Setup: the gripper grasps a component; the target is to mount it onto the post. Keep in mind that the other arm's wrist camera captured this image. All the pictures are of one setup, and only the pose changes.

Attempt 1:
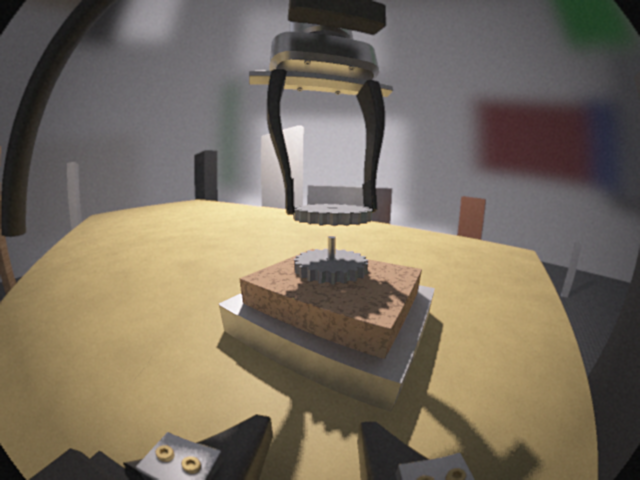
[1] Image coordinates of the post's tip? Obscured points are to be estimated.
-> (331, 236)
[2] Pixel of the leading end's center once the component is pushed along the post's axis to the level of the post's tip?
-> (331, 236)

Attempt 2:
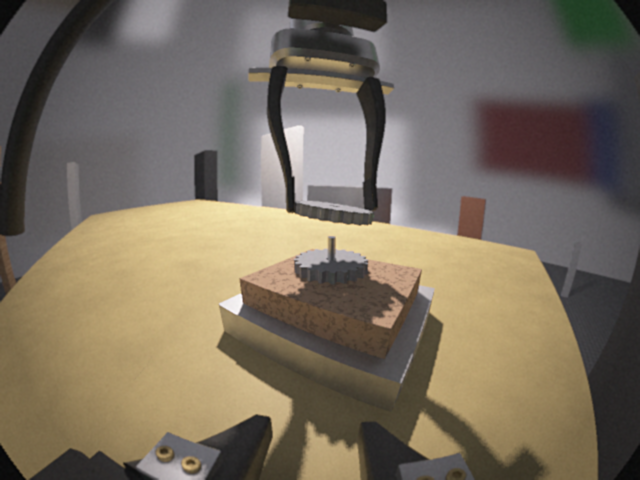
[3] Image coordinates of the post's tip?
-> (331, 236)
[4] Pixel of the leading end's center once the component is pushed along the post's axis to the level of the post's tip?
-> (332, 237)

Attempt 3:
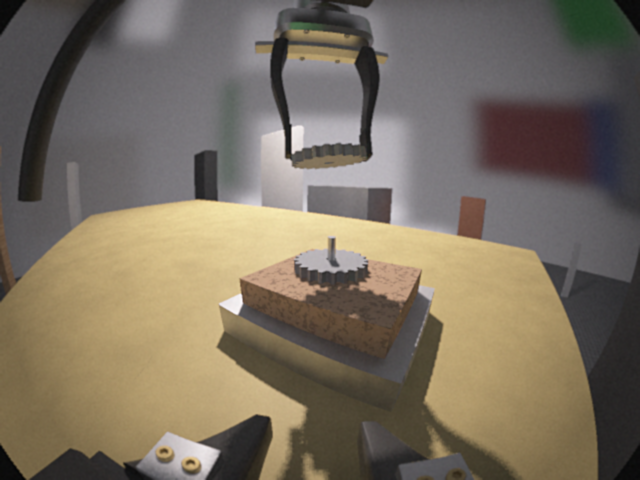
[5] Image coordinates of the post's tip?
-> (331, 236)
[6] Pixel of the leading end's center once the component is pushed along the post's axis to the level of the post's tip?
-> (328, 233)

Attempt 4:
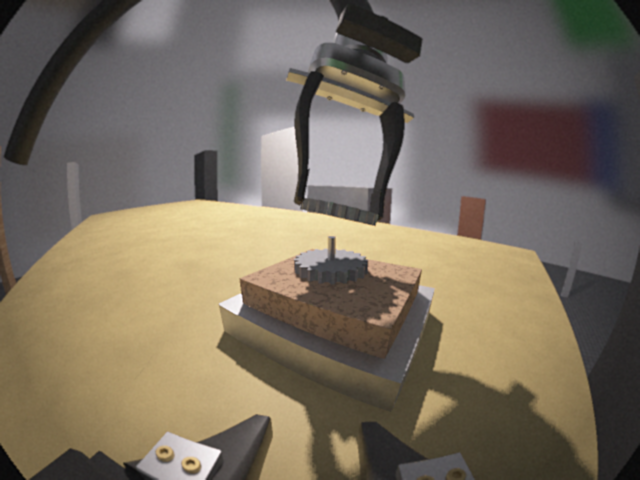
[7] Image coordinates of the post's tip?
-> (331, 236)
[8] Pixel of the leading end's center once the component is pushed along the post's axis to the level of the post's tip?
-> (337, 236)
